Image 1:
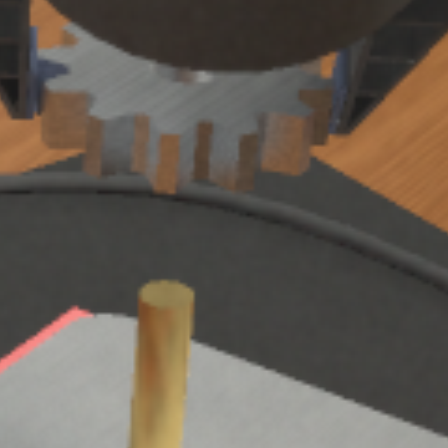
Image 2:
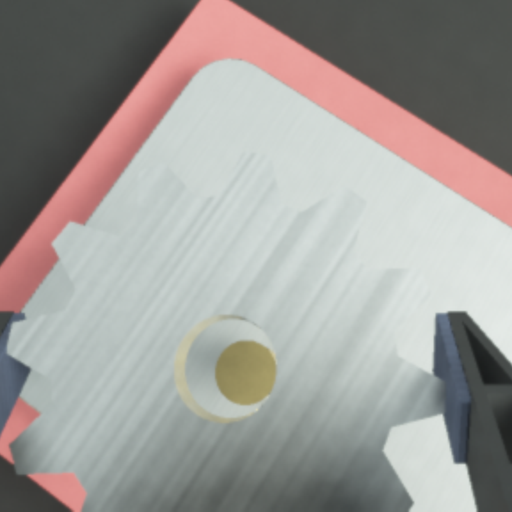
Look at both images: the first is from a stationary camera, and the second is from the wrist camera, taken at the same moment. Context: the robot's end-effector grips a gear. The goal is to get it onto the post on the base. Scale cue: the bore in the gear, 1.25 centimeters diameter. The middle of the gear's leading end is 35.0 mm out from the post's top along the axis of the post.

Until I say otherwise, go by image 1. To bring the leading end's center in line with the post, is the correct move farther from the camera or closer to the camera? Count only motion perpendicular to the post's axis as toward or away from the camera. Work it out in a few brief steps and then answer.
Leading end at [180, 125], post at [167, 294]
Gap along the axis ≈ 35.0 mm
Pushed straight on, it lands at [167, 292]
Its miss has a component of 2.0 px farther from the camera
Scale that way ≈ 2.63 px/mm
Offset = 2.0 / 2.63 = 0.8 mm
Final answer: Closer

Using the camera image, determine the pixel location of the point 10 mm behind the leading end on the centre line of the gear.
[184, 74]

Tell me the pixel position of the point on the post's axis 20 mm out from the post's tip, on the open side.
[174, 200]

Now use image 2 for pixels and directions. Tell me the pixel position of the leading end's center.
[231, 367]

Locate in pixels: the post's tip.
[245, 372]

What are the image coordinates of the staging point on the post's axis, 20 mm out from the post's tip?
[238, 373]

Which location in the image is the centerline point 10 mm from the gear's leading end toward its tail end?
[226, 367]

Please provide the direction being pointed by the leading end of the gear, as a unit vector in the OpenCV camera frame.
[0.00, 0.32, 0.95]

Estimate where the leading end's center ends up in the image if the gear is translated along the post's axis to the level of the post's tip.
[246, 367]
